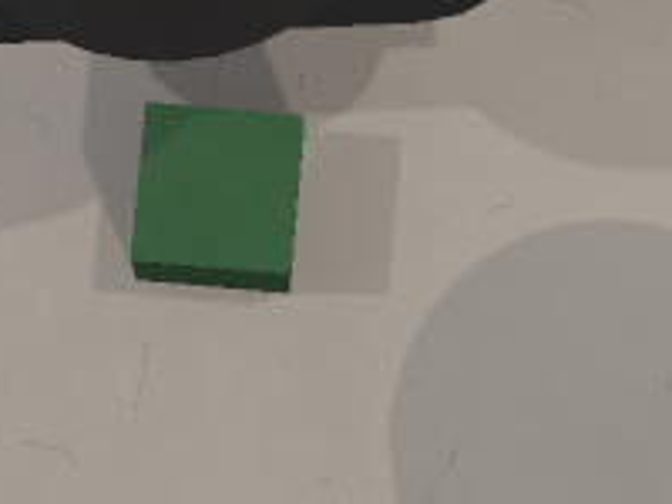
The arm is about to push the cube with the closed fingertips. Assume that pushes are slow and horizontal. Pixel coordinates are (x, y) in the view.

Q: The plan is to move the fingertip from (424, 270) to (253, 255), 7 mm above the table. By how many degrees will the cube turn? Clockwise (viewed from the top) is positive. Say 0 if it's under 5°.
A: 17

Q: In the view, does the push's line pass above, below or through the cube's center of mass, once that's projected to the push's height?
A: Below it

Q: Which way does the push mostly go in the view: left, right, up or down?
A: left
